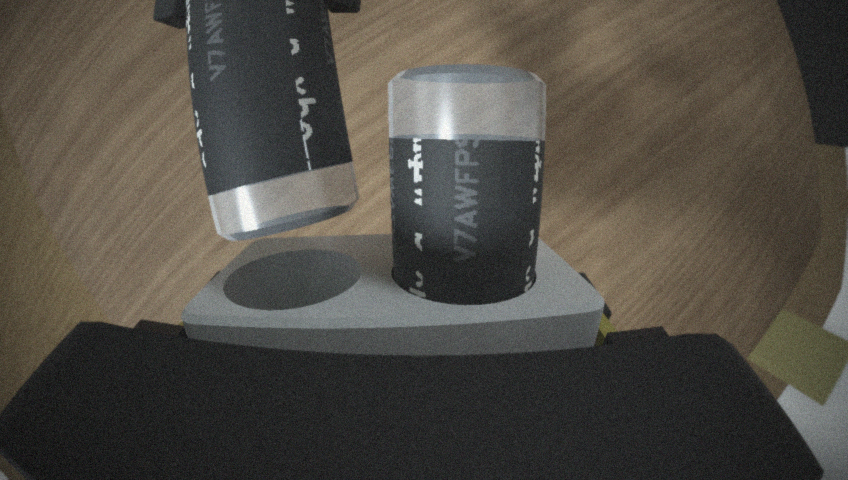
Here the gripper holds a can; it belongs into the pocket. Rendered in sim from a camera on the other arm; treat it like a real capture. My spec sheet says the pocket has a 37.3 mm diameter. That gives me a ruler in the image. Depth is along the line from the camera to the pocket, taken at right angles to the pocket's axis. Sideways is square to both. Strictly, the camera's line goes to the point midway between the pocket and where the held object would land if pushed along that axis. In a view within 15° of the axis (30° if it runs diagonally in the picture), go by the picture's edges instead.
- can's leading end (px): (289, 221)
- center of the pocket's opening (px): (291, 274)
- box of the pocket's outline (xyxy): [223, 249, 361, 310]
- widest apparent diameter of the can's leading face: 129 px
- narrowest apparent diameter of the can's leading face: 15 px
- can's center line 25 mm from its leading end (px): (269, 120)
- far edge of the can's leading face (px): (289, 214)
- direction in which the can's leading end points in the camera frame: [0.17, 0.96, 0.24]
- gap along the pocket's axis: 14.7 mm
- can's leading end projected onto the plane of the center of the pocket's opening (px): (297, 276)
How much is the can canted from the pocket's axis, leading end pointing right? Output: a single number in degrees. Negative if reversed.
6.6
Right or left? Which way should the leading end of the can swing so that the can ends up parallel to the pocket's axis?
left
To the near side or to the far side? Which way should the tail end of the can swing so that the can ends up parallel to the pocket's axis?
near side
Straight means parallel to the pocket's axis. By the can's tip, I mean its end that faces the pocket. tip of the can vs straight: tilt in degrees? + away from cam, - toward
-7.9°
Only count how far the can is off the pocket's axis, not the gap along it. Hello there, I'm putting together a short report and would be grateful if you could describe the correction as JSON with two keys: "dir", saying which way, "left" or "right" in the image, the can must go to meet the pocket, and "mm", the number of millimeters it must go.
{"dir": "left", "mm": 1.4}
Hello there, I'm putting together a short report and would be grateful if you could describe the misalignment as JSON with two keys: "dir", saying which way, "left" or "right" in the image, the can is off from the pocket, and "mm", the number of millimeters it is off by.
{"dir": "right", "mm": 1.4}
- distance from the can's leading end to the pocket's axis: 2.2 mm
